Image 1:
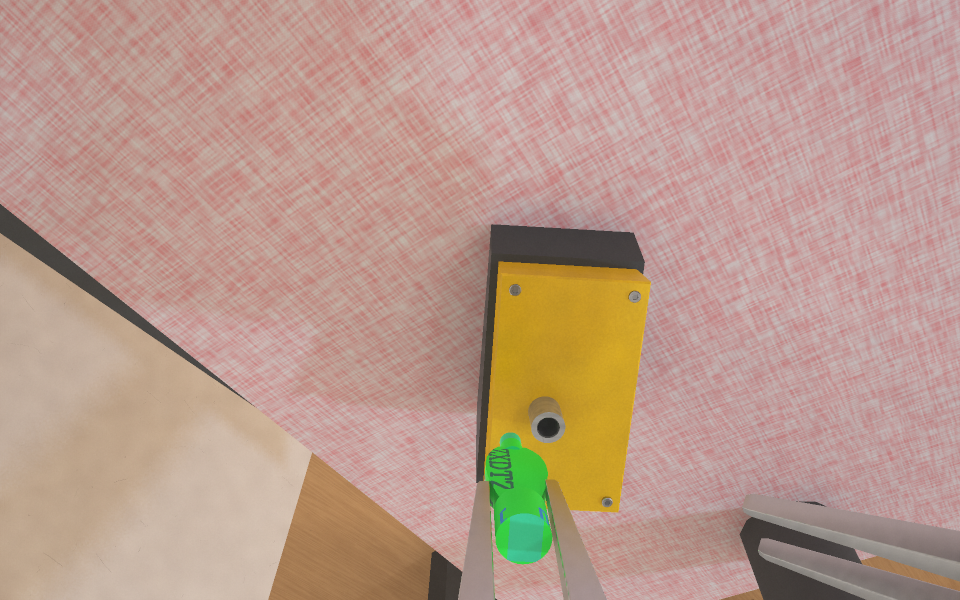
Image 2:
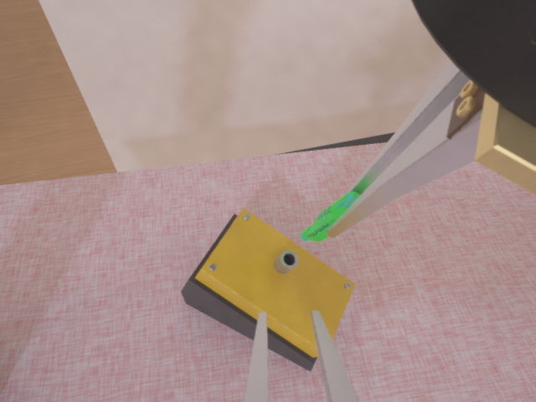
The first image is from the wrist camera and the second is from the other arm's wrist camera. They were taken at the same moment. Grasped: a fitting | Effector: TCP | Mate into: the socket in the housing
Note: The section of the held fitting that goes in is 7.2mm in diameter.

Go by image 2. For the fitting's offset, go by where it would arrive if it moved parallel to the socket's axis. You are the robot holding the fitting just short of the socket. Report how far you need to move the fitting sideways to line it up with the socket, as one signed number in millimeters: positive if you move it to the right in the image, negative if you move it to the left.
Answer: -7 mm
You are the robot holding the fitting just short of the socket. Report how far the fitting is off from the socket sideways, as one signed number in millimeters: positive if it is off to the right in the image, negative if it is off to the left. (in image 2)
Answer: +7 mm
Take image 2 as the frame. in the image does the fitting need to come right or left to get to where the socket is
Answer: left
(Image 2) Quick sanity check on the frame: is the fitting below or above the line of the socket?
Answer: Above
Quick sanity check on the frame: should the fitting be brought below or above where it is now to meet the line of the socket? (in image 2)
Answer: Below
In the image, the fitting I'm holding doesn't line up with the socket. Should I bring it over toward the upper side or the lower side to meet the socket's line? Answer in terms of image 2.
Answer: lower
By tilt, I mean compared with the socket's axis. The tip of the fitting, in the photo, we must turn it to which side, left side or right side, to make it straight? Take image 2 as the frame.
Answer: right
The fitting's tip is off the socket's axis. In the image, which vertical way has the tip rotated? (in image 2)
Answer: Up
